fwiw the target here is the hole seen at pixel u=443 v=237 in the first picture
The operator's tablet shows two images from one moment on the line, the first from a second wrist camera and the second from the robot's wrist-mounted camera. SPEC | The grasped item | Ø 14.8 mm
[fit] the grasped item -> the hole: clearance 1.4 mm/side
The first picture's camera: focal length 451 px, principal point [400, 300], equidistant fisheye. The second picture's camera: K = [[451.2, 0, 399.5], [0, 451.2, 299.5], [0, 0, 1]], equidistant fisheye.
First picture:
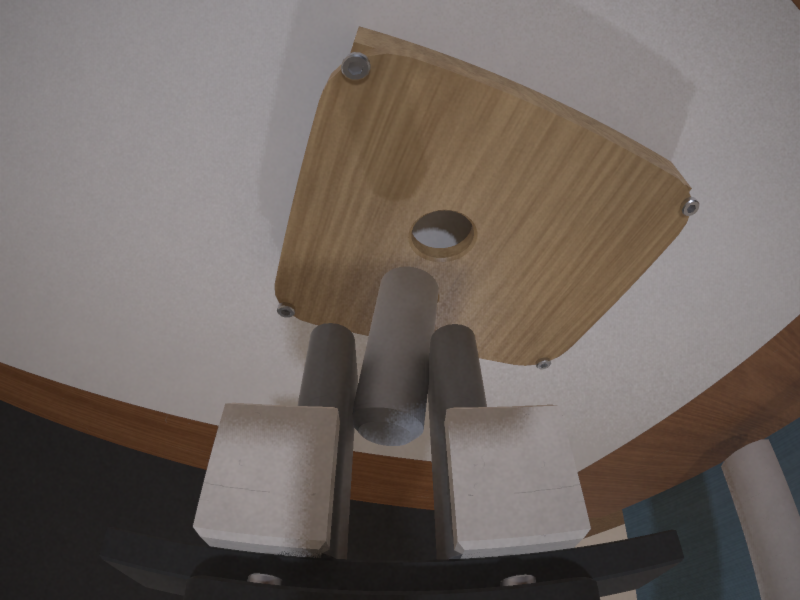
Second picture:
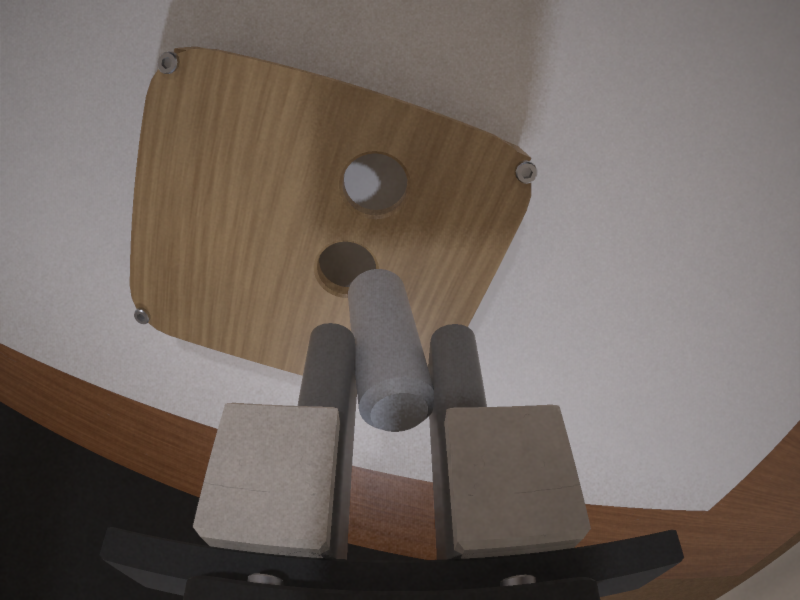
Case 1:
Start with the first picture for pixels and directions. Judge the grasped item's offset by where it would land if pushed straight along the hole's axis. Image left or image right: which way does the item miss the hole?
Image left
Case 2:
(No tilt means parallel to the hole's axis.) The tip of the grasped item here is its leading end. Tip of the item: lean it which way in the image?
Left
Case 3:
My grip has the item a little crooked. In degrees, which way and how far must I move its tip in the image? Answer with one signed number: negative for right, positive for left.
8°
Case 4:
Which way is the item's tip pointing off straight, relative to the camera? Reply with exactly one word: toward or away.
away
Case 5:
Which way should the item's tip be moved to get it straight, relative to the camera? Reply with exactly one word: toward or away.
toward
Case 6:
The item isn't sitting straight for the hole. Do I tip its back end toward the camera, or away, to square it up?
Away
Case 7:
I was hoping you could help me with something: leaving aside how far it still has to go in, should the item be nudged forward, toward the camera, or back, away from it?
forward
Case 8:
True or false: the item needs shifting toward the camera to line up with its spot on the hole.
True
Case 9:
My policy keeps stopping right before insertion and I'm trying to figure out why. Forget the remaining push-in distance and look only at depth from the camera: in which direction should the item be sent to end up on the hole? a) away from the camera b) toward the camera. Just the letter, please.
b
